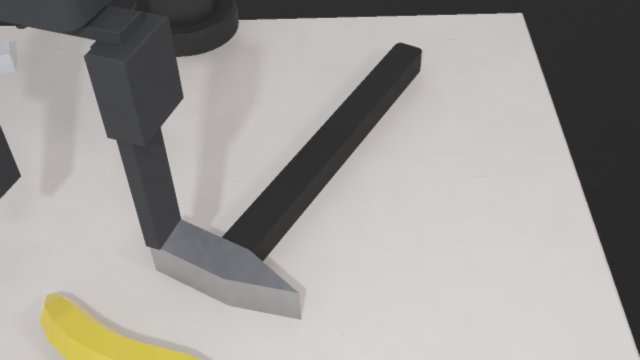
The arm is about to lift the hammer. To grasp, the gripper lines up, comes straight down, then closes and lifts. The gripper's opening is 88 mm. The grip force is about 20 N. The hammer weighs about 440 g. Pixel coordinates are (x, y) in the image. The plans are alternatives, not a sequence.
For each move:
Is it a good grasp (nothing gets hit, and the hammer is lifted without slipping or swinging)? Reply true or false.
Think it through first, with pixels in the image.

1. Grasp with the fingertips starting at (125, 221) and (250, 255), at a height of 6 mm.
Way in: a finger hits the hammer at (247, 249).
Answer: false

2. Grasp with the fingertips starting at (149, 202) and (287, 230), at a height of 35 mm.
Way in: clear.
Between the pads: nothing. They close 10 mm short of it.
Answer: false

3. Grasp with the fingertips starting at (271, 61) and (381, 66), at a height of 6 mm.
Way in: a finger hits the hammer at (381, 61).
Answer: false

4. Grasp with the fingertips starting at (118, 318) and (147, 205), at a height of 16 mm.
Way in: a finger hits the banana at (92, 322).
Answer: false
